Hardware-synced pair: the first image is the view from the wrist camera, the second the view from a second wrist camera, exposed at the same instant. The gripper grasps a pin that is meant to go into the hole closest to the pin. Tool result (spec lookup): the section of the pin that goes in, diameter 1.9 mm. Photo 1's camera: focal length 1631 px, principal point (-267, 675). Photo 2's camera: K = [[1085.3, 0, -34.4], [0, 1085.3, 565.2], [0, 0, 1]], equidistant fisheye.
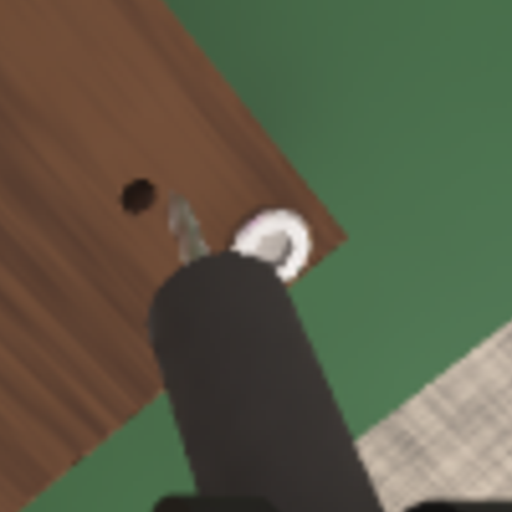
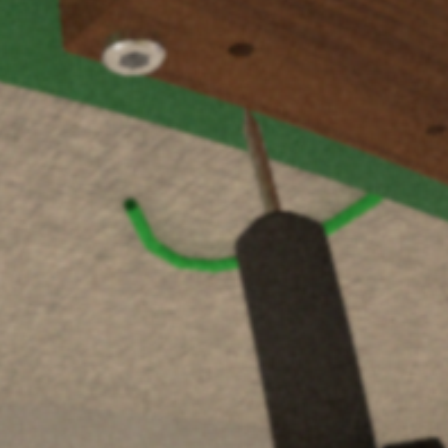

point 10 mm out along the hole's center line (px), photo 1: (173, 239)
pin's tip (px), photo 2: (246, 108)
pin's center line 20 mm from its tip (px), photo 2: (283, 256)

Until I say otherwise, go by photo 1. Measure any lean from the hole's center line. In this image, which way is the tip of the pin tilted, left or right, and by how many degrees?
Right, 5 degrees
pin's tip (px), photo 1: (171, 191)

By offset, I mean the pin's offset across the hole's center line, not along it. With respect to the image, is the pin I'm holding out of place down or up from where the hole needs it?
up

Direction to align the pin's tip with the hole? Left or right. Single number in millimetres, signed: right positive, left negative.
-0.5
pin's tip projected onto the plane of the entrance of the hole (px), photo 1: (149, 167)
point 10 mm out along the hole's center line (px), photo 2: (253, 125)
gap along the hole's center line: 6.2 mm
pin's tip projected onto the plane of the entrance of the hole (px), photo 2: (238, 62)
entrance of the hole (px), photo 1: (138, 197)

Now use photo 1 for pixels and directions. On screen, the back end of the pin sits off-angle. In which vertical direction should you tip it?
Up
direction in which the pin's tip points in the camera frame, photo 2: [-0.07, -0.95, 0.29]
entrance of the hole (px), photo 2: (241, 50)
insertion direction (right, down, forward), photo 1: [-0.07, -0.57, 0.82]
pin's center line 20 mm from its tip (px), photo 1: (221, 326)
